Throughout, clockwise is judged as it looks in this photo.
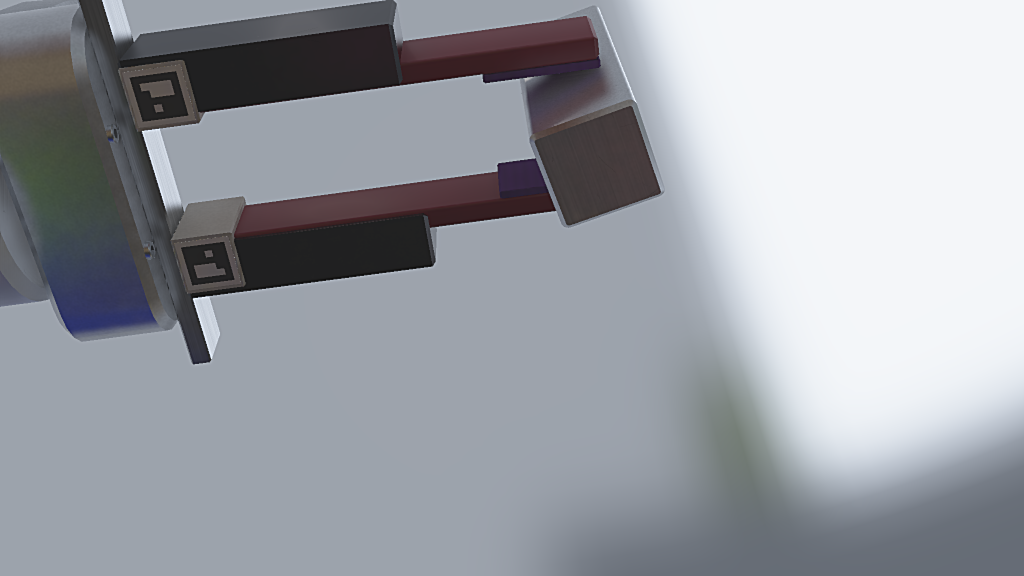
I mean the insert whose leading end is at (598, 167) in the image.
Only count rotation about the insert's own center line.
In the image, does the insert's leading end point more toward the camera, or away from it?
Toward

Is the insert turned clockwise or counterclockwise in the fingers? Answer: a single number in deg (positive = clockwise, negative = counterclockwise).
-13

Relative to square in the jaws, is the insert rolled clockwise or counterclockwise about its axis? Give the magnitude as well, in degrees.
13 degrees counterclockwise
